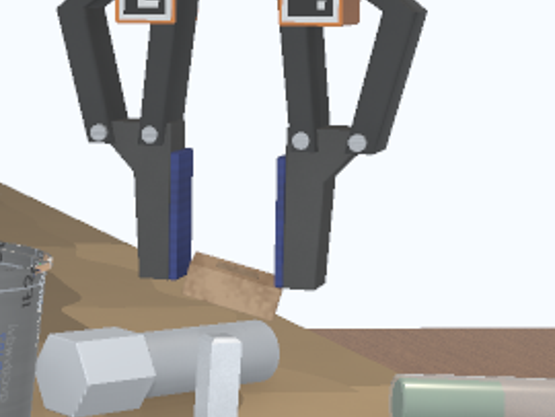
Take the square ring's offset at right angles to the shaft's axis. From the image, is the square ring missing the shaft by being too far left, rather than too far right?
No
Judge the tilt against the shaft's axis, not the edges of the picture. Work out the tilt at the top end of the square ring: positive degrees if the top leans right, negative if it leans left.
+13°
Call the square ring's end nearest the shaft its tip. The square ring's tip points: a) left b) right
a
